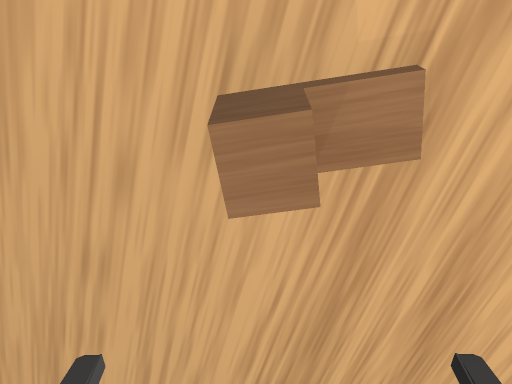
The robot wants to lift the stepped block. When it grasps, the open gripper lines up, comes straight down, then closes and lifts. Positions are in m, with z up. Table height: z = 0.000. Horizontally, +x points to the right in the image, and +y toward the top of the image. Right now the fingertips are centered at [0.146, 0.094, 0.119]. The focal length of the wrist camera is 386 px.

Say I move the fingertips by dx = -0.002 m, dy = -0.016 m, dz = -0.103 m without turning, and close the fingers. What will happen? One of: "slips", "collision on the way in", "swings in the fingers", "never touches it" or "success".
never touches it

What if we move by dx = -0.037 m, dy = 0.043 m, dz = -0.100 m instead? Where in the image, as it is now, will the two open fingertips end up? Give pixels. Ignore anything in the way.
[80, 98] and [289, 96]
